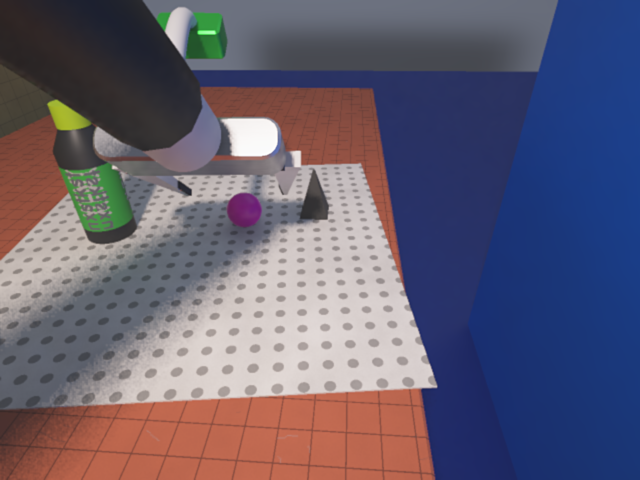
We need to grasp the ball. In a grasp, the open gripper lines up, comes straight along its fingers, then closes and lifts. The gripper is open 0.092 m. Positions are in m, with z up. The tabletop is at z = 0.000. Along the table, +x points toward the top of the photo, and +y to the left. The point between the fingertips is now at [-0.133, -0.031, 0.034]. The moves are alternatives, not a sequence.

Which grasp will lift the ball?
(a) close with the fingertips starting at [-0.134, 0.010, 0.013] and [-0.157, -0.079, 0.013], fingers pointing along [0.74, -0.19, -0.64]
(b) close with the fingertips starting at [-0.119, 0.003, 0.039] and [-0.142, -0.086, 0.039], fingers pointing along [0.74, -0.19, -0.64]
(a)
